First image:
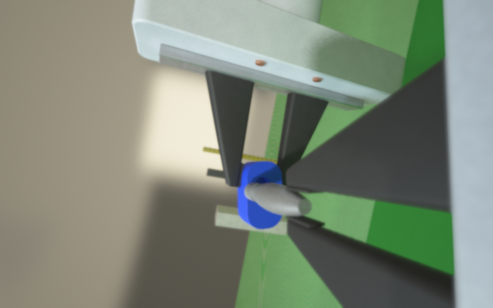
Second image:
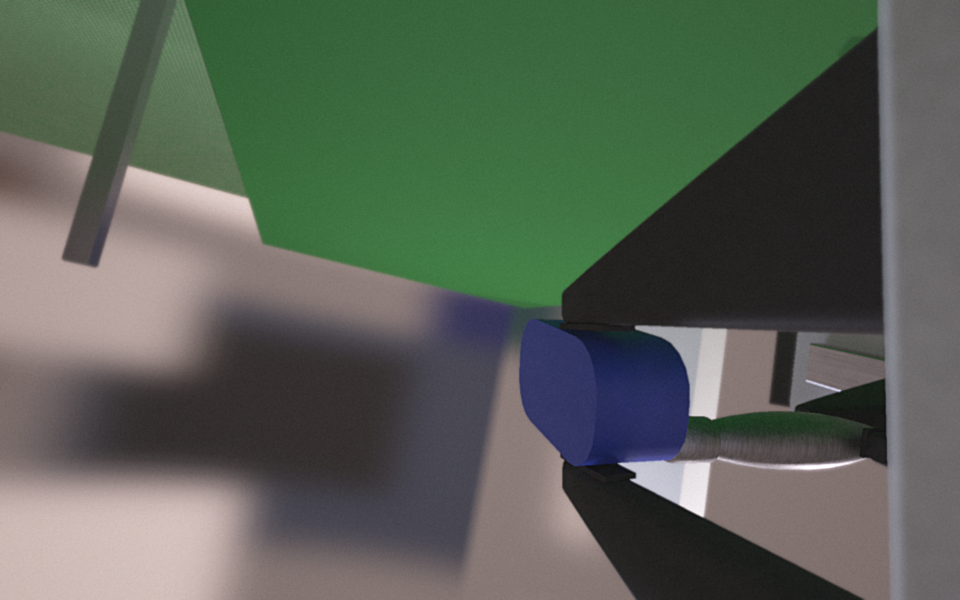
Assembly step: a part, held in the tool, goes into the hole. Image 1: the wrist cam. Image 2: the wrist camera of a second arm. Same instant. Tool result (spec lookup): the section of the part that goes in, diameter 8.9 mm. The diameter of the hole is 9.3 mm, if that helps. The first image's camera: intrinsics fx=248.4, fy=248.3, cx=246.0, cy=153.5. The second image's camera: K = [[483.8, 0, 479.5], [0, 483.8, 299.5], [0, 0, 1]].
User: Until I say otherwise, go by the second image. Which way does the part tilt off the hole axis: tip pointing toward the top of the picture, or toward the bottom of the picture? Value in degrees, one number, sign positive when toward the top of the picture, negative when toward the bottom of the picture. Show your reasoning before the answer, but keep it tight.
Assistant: Tip at (666, 439)
30 mm back along its center line: (794, 439)
If it were straight, that would be at (794, 432)
The difference has a component of 7.2 px toward the bottom of the picture
At about 5.12 px/mm, that's 7.2 / 5.12 = 1.4 mm
Its tail end leans asin(1.4 / 30) = 3° that way, so its tip points toward the top of the picture
Final answer: 3
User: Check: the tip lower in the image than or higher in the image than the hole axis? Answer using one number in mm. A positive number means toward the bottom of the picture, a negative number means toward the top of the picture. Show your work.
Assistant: Tip at (666, 439), hole at (642, 397)
Gap along the axis ≈ 7.2 mm
Pushed straight in, it lands at (632, 440)
Its miss has a component of 42.4 px toward the bottom of the picture
Scale that way ≈ 5.57 px/mm
Offset = 42.4 / 5.57 = 7.6 mm
Final answer: 7.6
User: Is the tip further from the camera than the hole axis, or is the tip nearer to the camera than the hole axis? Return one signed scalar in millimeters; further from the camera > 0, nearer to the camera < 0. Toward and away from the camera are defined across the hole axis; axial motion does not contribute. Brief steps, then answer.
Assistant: The second image: tip at (666, 439), hole at (642, 397)
The first image: tip at (252, 191), hole at (262, 185)
Let g be the gap along the axis, d the offset away from the second image's camera, and s the offset downward in the second image
s ≈ 7.6 mm
In the second image it looks 3.7 mm out along the axis: 0.85 g - 0.52 d + 0.02 s = 3.7
In the first image it looks 3.9 mm across the axis (down is positive): 0.99 d - 0.15 s = 3.9
Solving: g = 7.3 mm, d = 5.1 mm
Final answer: 5.1
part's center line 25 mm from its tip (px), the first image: (271, 196)
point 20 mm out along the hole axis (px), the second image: (735, 395)
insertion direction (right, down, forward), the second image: [-0.97, -0.02, -0.23]
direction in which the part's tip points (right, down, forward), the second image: [-0.97, -0.07, -0.22]
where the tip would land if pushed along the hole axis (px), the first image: (247, 189)
